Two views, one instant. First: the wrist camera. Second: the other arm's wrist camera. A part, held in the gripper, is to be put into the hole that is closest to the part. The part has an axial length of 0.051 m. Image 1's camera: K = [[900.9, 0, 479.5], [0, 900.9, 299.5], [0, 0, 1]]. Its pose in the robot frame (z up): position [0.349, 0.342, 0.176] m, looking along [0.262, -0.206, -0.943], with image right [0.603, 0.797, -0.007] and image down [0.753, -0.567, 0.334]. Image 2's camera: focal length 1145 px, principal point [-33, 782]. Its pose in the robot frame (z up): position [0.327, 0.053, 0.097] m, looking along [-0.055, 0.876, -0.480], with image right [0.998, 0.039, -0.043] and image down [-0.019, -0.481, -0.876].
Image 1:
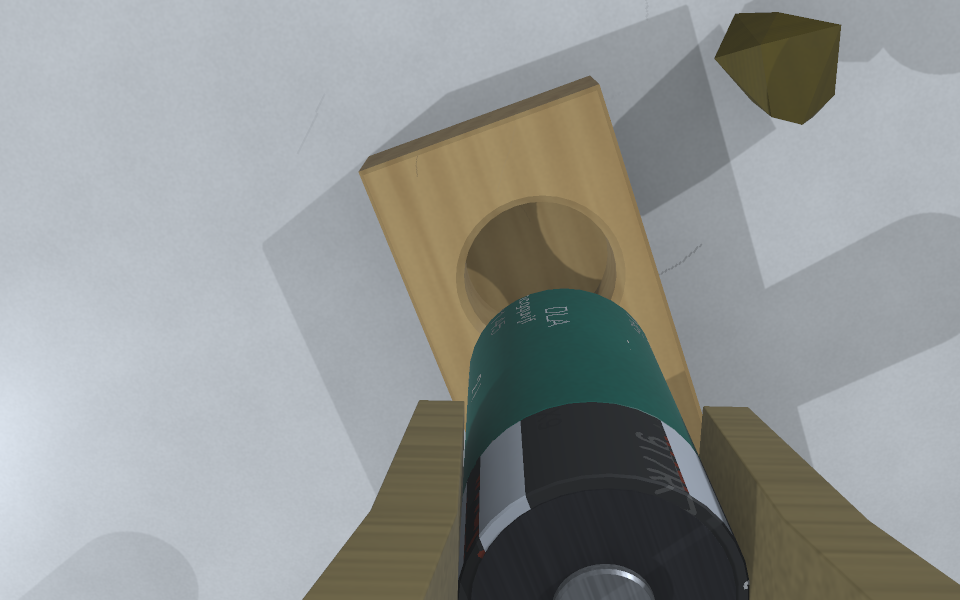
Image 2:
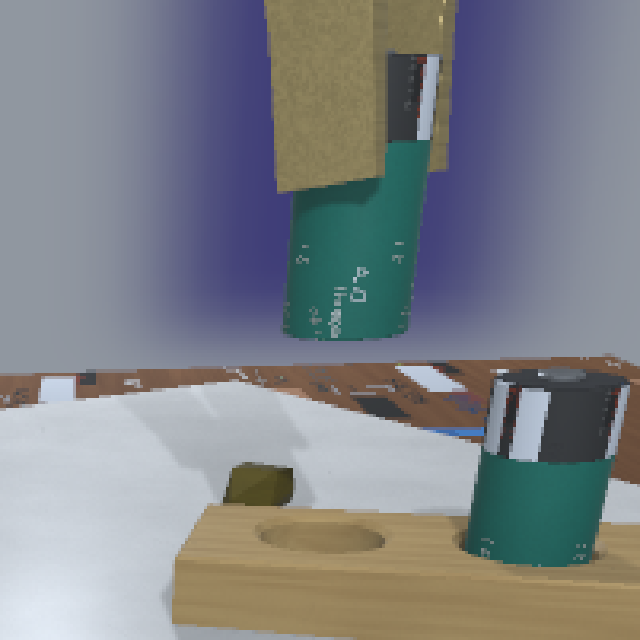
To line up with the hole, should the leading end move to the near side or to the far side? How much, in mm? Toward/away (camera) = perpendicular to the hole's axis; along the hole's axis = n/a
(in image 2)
0 mm

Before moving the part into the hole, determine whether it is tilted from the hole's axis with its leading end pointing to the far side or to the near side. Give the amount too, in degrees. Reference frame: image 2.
0 deg
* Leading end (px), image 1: [561, 375]
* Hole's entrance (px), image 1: [540, 278]
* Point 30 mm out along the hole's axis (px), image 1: [551, 338]
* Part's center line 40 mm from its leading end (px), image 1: [591, 539]
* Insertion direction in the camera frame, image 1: [0.01, -0.33, 0.94]
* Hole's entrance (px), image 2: [322, 532]
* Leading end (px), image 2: [343, 332]
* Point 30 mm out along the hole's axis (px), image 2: [336, 400]
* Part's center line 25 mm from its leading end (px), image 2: [356, 202]
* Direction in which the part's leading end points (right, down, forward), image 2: [0.05, 0.88, 0.48]
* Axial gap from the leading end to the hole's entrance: 44 mm
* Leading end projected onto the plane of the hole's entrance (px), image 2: [322, 532]
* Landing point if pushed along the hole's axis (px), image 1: [542, 277]

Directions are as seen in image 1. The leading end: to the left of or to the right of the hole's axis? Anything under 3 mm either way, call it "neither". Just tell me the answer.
neither

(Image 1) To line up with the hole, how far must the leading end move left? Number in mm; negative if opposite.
0
